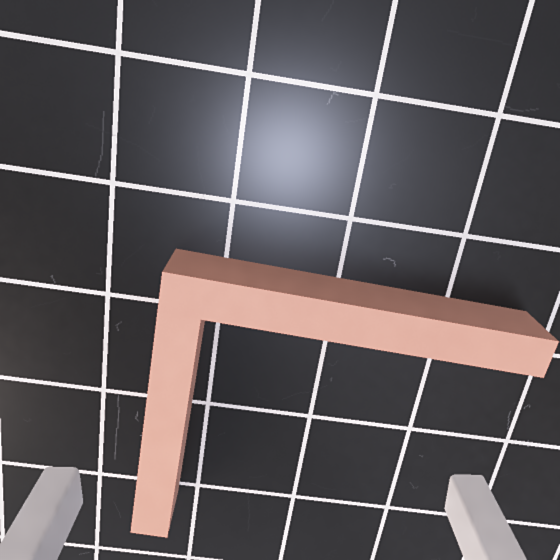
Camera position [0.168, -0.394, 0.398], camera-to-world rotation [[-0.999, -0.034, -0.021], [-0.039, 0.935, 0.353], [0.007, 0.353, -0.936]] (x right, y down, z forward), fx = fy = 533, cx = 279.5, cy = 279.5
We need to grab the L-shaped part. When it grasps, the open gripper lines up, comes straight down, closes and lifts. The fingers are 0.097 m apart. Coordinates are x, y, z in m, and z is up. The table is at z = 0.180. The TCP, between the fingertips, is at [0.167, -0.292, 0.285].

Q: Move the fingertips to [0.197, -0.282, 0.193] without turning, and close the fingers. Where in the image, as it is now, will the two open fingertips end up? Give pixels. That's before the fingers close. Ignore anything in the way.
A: [88, 348] and [313, 353]

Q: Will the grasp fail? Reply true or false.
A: false
